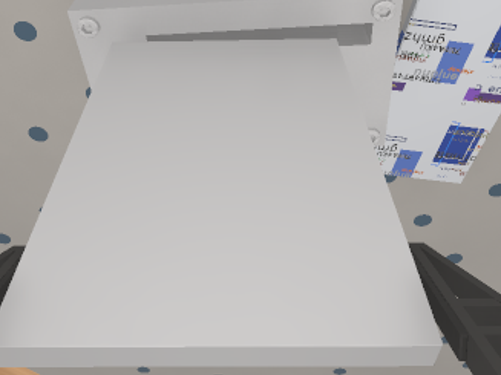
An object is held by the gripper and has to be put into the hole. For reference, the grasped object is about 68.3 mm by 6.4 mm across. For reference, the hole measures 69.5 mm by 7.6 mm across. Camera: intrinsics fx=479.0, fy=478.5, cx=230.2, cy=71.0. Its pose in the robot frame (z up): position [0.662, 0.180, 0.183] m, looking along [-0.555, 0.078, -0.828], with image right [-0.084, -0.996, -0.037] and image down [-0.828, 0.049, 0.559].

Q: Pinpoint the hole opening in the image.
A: (257, 40)
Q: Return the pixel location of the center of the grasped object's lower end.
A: (224, 49)
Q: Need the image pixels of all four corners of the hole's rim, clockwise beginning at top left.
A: (145, 35), (372, 22), (370, 44), (150, 56)
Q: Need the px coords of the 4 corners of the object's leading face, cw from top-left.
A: (112, 41), (336, 38), (334, 56), (115, 59)
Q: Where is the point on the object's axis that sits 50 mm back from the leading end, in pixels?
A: (219, 165)
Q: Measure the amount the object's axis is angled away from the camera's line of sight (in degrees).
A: 31°
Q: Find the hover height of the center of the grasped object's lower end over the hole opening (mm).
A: 2.7 mm
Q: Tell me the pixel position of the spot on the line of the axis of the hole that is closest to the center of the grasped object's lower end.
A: (258, 44)
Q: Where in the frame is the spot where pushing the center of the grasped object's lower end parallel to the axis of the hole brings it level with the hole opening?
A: (224, 44)
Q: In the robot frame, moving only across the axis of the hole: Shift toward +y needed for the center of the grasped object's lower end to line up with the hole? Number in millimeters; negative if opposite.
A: -10.5
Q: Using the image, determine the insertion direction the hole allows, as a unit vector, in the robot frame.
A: [0.00, 0.00, -1.00]
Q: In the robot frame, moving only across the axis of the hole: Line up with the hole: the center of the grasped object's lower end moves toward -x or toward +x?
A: +x
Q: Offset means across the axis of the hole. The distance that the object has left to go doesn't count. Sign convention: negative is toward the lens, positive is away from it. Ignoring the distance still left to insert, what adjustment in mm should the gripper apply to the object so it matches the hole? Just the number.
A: -2.1
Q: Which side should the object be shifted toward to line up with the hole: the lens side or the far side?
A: the lens side
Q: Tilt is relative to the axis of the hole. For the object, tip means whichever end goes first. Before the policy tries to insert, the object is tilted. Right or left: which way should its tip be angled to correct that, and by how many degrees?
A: Right, 2 degrees
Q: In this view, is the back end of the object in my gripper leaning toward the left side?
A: No
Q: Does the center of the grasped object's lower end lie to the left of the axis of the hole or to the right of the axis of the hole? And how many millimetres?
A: Left, 10.3 mm
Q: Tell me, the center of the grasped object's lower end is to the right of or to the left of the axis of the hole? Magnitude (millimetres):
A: Left, 10.3 mm
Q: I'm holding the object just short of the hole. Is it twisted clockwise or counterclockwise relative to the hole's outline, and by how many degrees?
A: Clockwise, 3 degrees.
